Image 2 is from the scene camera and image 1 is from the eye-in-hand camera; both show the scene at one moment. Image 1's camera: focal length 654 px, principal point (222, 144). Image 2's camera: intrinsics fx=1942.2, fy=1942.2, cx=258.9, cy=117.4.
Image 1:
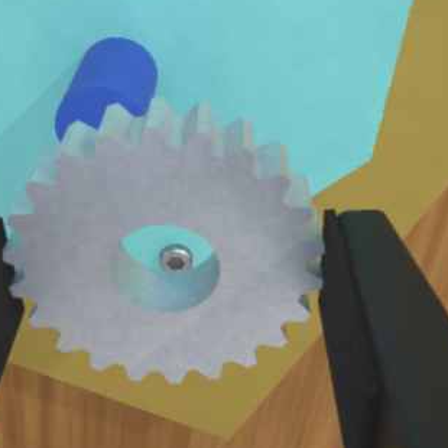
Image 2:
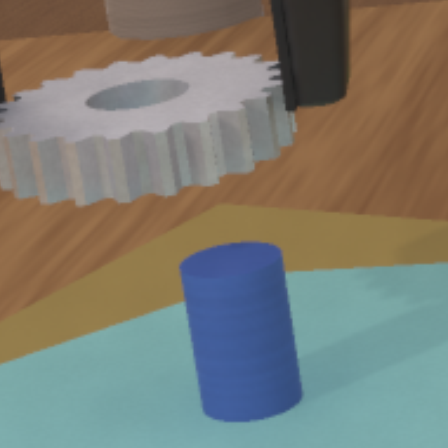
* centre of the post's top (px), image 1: (100, 128)
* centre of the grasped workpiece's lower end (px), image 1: (169, 231)
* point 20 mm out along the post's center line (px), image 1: (72, 211)
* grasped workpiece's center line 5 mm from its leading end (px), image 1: (166, 255)
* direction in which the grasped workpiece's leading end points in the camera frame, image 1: [0.00, -0.47, 0.88]
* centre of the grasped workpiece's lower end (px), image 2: (147, 153)
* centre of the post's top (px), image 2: (230, 259)
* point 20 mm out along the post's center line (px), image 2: (206, 105)
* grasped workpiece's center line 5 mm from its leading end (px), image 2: (141, 116)
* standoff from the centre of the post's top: 12.3 mm
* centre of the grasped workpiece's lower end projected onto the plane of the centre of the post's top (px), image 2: (162, 244)
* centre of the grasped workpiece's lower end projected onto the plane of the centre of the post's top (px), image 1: (175, 180)
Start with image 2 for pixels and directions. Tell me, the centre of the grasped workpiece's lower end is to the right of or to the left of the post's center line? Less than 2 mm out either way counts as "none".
left
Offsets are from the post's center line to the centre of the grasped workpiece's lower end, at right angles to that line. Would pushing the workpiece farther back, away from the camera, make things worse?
Yes
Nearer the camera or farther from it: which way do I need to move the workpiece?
Nearer the camera.
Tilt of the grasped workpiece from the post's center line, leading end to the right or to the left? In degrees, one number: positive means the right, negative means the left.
0
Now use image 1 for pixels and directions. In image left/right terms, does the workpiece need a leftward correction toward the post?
Yes
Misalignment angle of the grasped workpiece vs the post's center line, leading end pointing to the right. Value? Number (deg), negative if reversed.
0
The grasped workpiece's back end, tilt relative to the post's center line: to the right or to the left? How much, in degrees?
0°
